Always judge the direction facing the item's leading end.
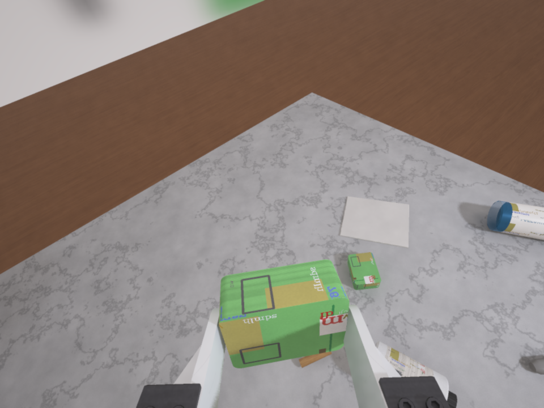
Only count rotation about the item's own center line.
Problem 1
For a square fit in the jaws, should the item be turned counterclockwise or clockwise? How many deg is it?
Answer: Counterclockwise, 4 degrees
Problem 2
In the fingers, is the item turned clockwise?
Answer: Yes
